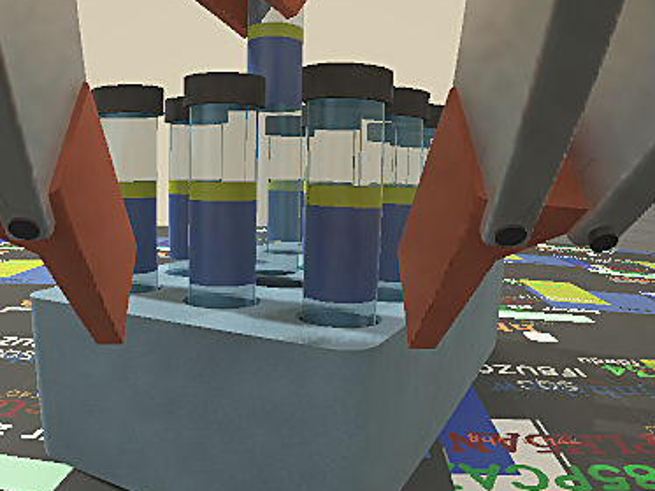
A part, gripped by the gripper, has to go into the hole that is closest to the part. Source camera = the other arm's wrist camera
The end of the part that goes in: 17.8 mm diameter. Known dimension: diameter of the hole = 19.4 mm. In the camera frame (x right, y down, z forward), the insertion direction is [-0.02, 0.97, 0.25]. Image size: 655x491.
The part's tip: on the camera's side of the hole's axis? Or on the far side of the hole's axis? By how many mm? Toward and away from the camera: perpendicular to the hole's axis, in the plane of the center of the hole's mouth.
Can't tell exactly from this view: somewhere between 7 mm to the camera's side and 6 mm to the far side. I'd look again from closer, or from another side.
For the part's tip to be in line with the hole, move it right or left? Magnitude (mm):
Right, 4 mm
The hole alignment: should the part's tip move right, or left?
Right
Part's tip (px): (270, 272)
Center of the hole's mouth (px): (281, 281)
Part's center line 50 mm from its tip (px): (273, 116)
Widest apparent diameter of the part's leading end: 50 px
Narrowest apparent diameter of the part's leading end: 5 px
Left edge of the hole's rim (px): (251, 281)
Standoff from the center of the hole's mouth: 3 mm
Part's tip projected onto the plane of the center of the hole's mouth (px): (270, 280)
